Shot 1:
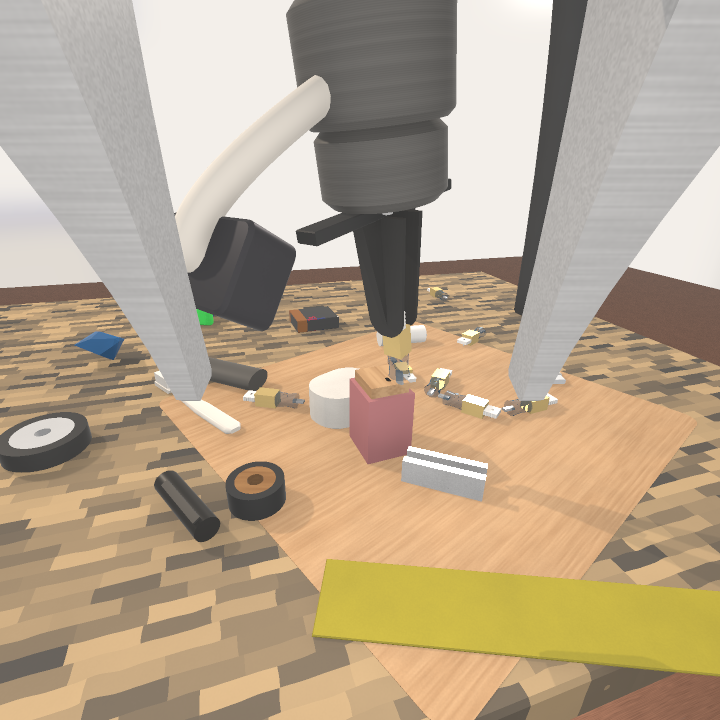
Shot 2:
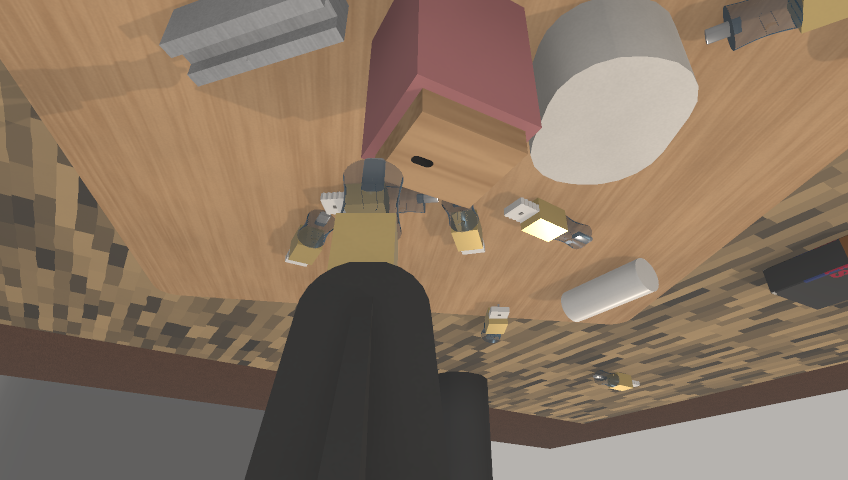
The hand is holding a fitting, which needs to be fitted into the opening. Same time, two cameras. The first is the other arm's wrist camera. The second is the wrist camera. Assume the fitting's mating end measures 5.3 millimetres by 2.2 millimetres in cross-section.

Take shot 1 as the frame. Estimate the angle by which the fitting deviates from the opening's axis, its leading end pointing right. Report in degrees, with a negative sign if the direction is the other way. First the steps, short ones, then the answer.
Leading end at (400, 383)
30 mm back along its center line: (397, 342)
If it were straight, that would be at (402, 339)
The difference has a component of 5.2 px left
At about 1.68 px/mm, that's 5.2 / 1.68 = 3.1 mm
Its tail end leans asin(3.1 / 30) = 6° that way, so its leading end points right
Answer: +6
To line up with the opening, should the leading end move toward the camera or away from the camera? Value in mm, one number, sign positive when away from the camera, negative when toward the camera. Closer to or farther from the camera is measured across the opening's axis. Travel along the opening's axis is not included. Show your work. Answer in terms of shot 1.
Shot 1: leading end at (400, 383), opening at (388, 379)
Shot 2: leading end at (374, 161), opening at (422, 161)
Let g be the gap along the axis, d the offset away from shot 1's camera, and s the offset to the right in shot 1
s ≈ 7.8 mm
In shot 1 it looks -2.0 mm out along the axis: 0.89 g + 0.46 d - 0.01 s = -2.0
In shot 2 it looks -11.4 mm across the axis (right is positive): 0.58 d - 0.81 s = -11.4
Solving: g = 2.4 mm, d = -8.8 mm
Answer: +8.8
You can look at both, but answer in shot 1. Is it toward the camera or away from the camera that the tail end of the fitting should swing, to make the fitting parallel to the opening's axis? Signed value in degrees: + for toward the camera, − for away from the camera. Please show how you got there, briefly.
If it were straight, the fitting would be seen about 62° from end-on
It's seen about 55° from end-on
Its tail end leans 62 - 55 = 7° toward the camera, so its leading end points away from the camera
Answer: -7
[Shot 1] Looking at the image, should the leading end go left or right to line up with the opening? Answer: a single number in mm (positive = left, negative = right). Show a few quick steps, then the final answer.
Leading end at (400, 383), opening at (388, 379)
Gap along the axis ≈ 2.4 mm
Pushed straight in, it lands at (399, 386)
Its miss has a component of 12.1 px right
Scale that way ≈ 1.56 px/mm
Offset = 12.1 / 1.56 = 7.8 mm
Answer: +7.8
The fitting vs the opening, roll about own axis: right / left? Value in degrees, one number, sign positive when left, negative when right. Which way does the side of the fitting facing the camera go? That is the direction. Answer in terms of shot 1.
-28
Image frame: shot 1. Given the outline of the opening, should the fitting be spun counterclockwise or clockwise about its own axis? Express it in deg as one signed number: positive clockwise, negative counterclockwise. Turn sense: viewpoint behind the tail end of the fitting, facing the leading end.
+28
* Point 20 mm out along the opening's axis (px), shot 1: (389, 351)
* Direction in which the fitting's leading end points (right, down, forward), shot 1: [0.11, 0.84, 0.52]
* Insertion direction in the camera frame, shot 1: [-0.01, 0.91, 0.42]
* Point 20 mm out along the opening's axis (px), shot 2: (421, 229)
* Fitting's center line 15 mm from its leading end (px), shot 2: (370, 205)
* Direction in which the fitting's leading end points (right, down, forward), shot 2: [0.00, -0.76, 0.66]
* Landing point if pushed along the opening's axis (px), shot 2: (375, 153)
